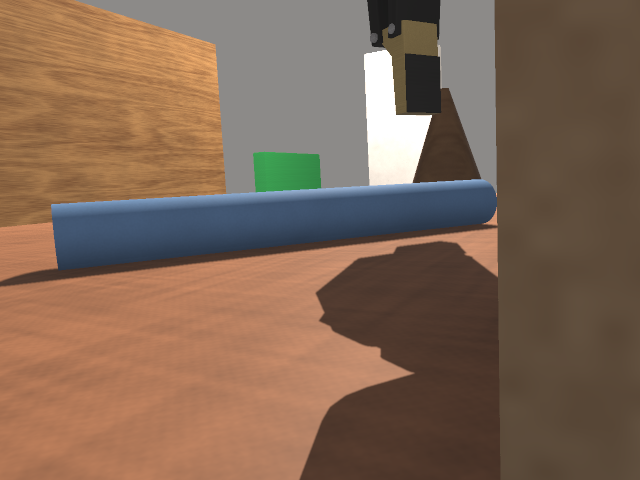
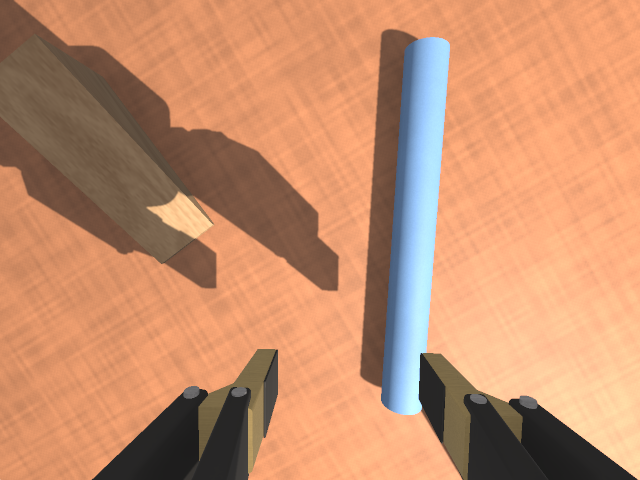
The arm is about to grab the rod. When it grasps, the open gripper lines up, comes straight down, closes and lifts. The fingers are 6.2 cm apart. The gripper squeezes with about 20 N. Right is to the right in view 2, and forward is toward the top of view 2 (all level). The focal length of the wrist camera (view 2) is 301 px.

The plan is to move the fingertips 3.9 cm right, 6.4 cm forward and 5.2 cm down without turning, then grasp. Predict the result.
It's held firmly, and lifts cleanly.
